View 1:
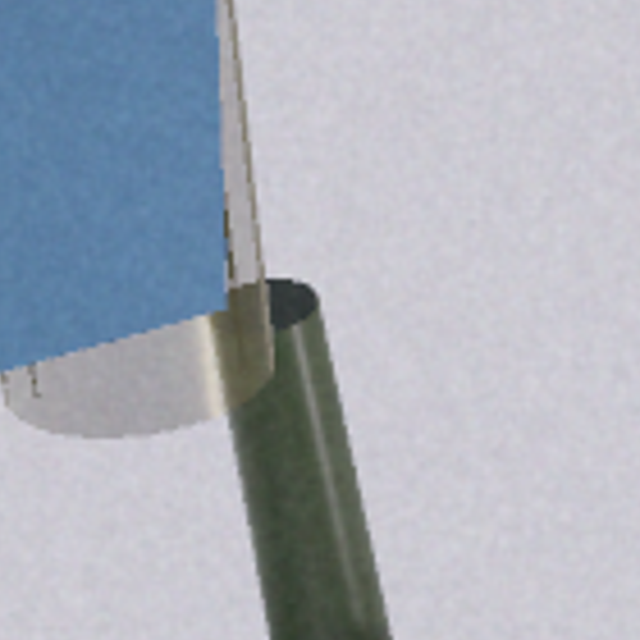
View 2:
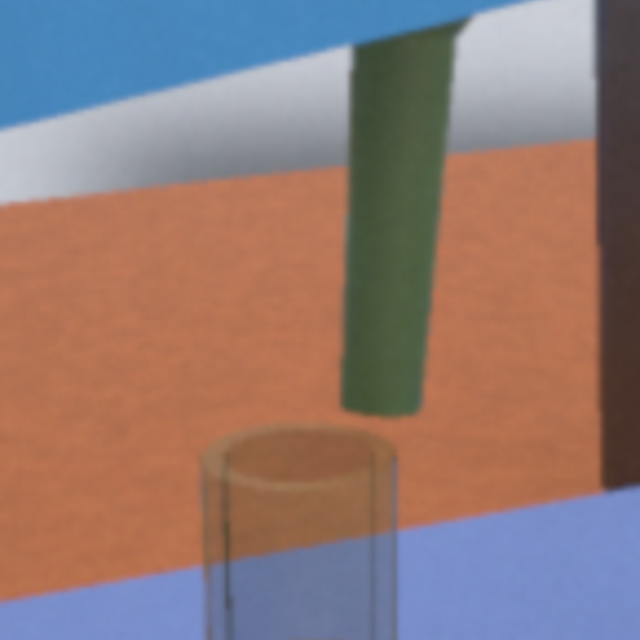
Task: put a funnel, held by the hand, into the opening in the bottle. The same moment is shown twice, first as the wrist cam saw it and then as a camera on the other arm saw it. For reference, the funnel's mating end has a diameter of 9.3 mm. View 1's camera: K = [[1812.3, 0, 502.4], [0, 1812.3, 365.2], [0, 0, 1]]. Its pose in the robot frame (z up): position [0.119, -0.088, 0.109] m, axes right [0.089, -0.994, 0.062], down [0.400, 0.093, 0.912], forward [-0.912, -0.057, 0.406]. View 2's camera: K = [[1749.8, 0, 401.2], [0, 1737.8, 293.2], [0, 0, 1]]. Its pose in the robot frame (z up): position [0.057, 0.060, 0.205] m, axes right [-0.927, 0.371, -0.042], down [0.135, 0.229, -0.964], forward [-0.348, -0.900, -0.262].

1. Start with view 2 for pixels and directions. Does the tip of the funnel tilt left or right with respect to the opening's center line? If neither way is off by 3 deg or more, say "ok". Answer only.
left
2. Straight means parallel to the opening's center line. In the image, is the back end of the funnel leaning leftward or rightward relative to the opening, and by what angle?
Rightward, 4°
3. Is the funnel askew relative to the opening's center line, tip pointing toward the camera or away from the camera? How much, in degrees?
toward, 6 deg
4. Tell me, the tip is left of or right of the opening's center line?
right
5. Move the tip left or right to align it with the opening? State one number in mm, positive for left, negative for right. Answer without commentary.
+7
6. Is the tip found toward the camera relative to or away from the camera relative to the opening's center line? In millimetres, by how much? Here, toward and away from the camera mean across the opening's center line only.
away, 10 mm
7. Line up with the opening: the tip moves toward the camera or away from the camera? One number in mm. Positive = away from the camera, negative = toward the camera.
-10
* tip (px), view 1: (263, 306)
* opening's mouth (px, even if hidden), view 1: (140, 374)
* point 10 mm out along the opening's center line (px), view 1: (161, 514)
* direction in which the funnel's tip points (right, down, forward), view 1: [-0.10, -0.84, -0.53]
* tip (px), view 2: (380, 408)
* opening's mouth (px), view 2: (298, 454)
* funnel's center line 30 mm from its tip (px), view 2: (401, 75)
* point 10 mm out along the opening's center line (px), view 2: (296, 341)
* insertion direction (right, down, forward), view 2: [0.00, 0.97, 0.26]
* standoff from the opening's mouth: 1 mm
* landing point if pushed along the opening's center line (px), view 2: (380, 414)
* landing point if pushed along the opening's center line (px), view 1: (262, 298)
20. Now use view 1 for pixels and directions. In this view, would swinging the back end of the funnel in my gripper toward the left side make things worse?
No
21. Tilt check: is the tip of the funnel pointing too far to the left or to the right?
left
